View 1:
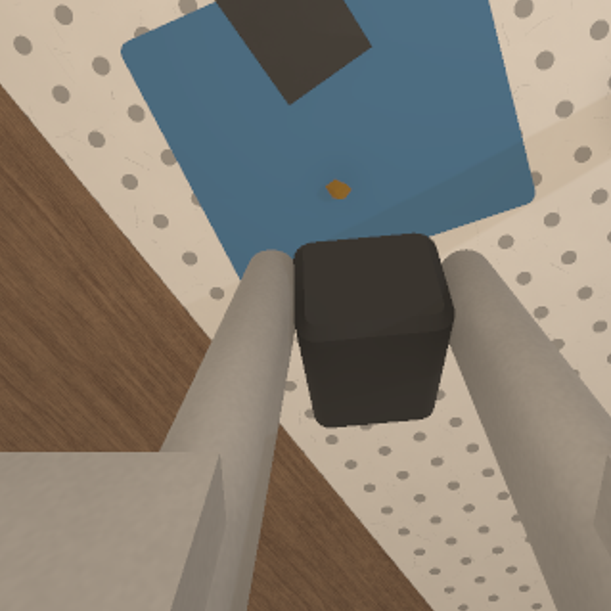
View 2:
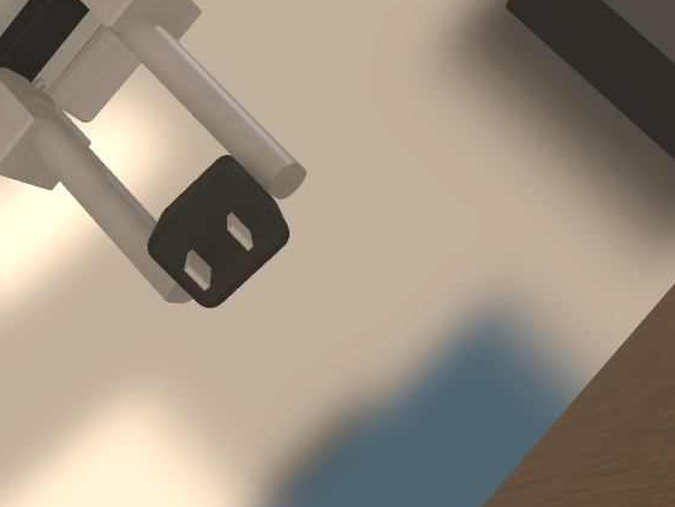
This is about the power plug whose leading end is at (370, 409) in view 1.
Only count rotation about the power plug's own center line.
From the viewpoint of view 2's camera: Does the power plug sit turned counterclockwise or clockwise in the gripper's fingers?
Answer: Clockwise

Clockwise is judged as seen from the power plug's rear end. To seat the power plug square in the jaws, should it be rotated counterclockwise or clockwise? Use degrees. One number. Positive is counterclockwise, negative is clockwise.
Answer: -4

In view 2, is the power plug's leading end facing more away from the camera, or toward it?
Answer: Toward

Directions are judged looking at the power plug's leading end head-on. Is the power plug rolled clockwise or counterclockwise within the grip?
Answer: Clockwise
